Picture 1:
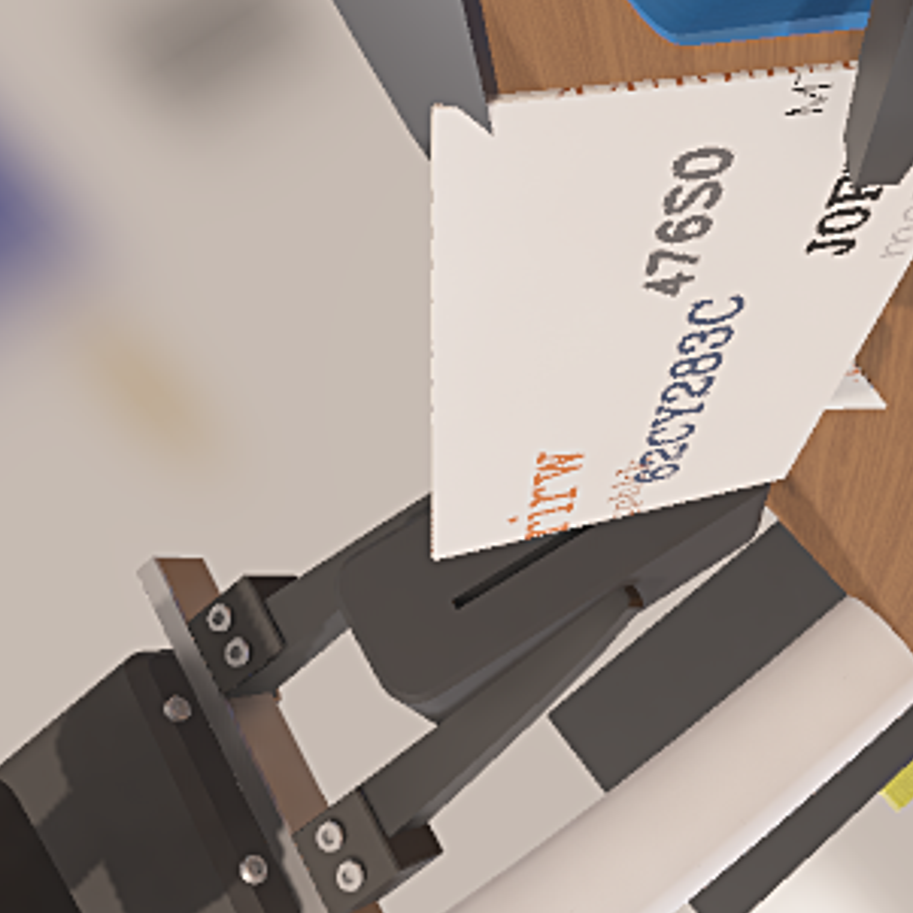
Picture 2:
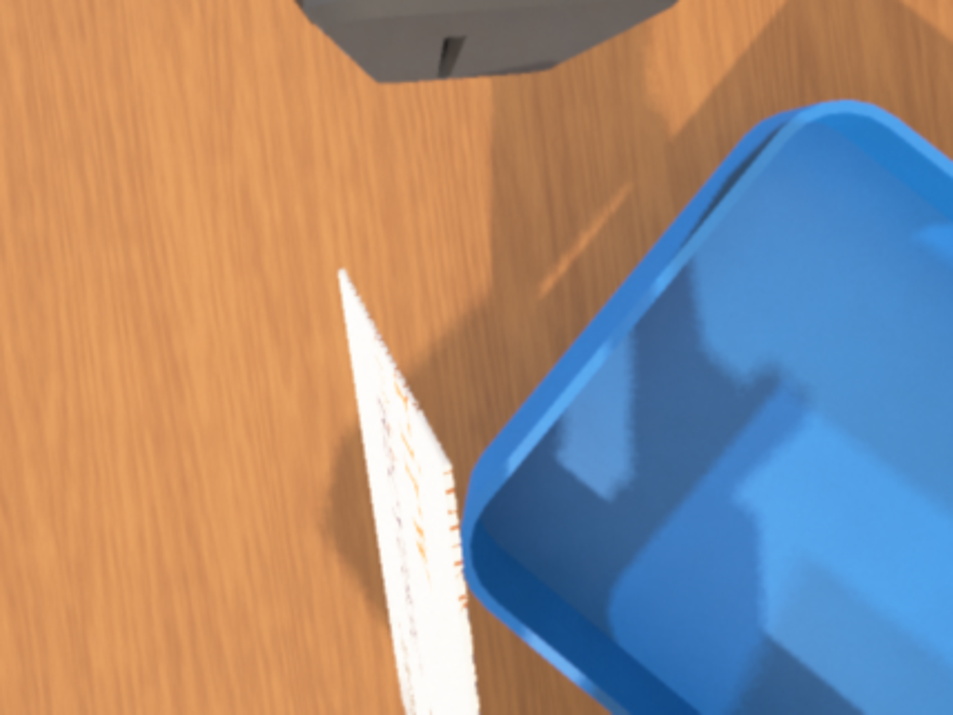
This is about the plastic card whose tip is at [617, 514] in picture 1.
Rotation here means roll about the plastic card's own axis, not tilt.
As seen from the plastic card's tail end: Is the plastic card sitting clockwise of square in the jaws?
No
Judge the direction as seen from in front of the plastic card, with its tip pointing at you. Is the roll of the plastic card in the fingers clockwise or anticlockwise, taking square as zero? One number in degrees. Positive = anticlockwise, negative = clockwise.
-14.1
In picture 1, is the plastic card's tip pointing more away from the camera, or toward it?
Away
